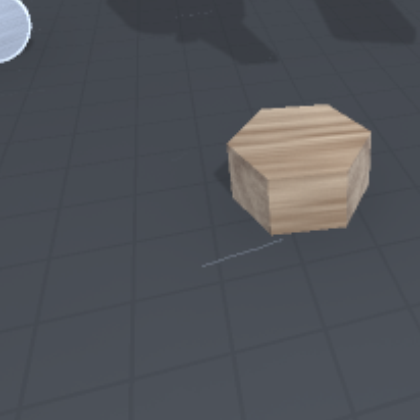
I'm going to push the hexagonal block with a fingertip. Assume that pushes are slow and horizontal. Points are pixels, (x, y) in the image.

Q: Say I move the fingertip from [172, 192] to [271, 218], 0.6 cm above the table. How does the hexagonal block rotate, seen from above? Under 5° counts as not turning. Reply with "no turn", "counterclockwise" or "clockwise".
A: counterclockwise
